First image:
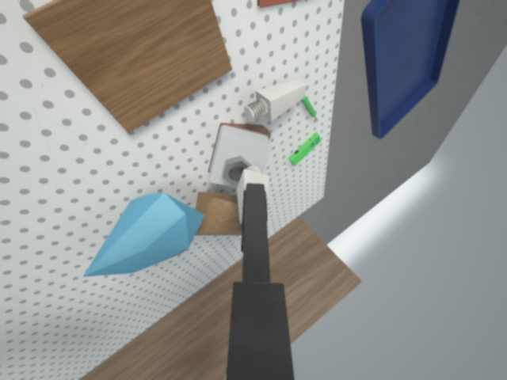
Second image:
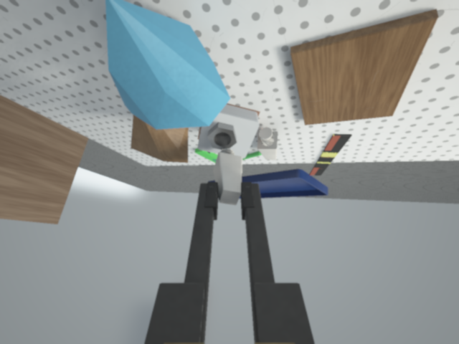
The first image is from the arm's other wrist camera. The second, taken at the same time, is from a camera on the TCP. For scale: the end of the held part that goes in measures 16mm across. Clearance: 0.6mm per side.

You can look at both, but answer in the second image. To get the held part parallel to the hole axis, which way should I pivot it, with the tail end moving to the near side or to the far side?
far side
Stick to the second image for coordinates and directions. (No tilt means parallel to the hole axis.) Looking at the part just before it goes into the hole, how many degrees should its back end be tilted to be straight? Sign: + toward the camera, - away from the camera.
-9°
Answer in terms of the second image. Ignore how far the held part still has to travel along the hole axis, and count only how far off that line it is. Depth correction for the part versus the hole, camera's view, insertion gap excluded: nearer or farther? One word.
nearer
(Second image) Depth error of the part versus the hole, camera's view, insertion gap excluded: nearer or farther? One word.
farther
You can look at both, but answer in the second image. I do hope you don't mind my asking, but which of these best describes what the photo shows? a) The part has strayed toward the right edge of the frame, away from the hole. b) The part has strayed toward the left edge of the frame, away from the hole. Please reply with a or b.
a
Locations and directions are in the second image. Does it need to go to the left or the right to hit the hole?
left
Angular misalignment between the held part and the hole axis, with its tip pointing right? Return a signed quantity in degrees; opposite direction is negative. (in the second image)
-2
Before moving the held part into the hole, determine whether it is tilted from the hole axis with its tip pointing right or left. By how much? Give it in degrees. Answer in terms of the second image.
left, 2°
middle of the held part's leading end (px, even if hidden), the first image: [253, 173]
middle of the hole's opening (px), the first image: [237, 173]
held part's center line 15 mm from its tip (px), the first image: [253, 182]
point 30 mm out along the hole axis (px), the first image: [240, 193]
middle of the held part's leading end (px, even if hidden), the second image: [226, 154]
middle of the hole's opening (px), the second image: [222, 139]
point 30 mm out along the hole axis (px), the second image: [221, 160]
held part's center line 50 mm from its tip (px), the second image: [229, 187]
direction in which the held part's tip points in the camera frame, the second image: [-0.05, -0.60, 0.80]
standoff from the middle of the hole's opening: 6.3 mm
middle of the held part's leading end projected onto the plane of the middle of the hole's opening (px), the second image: [226, 150]
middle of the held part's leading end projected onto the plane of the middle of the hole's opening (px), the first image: [252, 169]
